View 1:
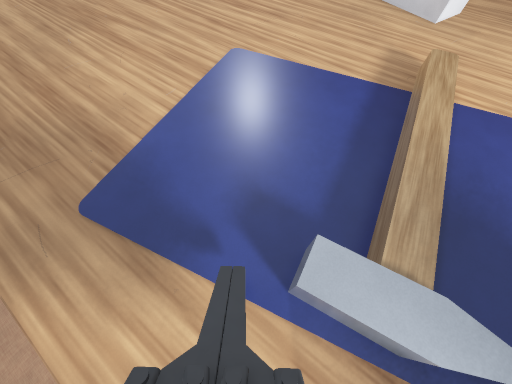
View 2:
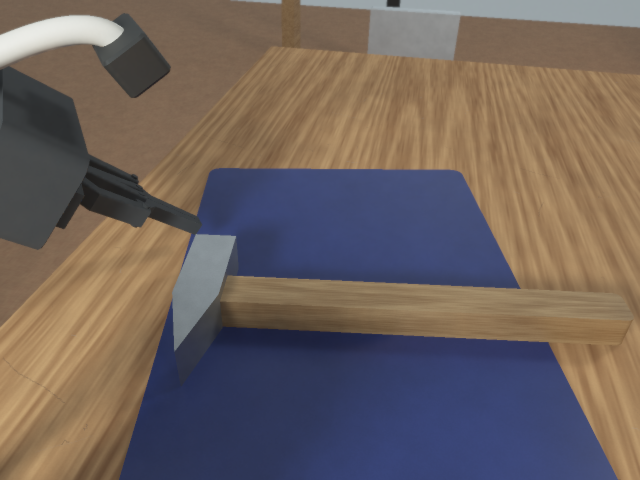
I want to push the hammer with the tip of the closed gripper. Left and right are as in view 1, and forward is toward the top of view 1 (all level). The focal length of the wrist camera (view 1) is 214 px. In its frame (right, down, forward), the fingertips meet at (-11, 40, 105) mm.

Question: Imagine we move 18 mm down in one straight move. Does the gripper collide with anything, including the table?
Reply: Yes

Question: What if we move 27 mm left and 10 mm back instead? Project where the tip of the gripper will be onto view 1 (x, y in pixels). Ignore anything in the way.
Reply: (173, 296)

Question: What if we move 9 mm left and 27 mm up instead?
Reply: (204, 261)
